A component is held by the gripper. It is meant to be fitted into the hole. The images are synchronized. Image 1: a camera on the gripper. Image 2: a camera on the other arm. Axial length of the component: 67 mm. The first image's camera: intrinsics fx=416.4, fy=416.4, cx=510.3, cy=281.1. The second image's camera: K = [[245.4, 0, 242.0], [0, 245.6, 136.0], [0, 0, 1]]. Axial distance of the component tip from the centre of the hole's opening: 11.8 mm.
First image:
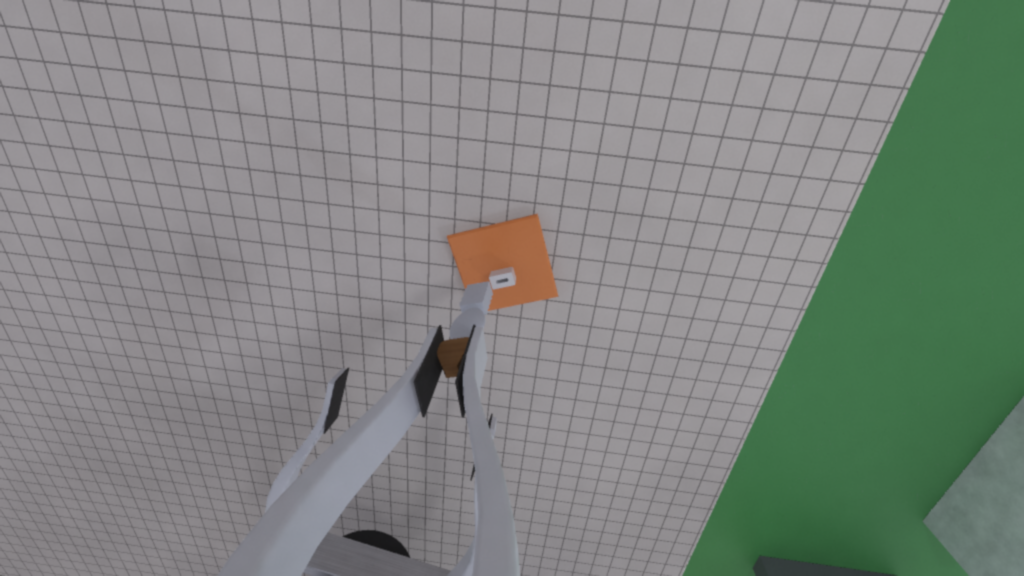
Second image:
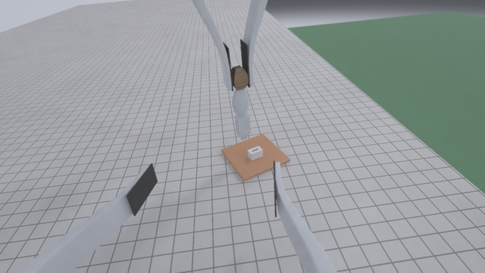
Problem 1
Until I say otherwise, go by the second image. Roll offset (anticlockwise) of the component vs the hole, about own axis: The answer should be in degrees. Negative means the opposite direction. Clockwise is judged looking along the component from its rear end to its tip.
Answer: -3
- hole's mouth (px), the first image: (502, 281)
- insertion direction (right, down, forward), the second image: [0.07, 0.81, 0.59]
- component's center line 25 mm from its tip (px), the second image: (241, 115)

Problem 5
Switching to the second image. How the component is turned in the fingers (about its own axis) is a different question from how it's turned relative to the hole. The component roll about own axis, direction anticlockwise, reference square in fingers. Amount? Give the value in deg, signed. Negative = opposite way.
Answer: 8
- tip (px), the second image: (244, 138)
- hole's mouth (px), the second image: (255, 150)
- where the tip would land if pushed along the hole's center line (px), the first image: (485, 273)

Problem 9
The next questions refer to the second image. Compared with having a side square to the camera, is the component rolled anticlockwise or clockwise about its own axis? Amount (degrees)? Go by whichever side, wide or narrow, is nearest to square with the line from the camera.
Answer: Can't tell exactly from this view: somewhere between 22 degrees clockwise and 32 degrees anticlockwise. I'd look again from closer, or from another side.

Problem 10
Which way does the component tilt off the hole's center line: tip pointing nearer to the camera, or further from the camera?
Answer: further

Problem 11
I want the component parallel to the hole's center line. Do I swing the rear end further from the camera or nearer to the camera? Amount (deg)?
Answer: further, 2 degrees
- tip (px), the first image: (482, 283)
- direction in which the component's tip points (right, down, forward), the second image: [0.07, 0.78, 0.62]
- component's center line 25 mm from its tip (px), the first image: (473, 309)

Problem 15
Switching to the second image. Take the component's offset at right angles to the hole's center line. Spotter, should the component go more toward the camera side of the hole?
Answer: Yes

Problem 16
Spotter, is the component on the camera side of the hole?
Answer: No
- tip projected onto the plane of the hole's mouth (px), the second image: (244, 149)

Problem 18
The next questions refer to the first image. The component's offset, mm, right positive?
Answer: -9 mm

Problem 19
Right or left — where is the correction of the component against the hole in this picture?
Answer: Right
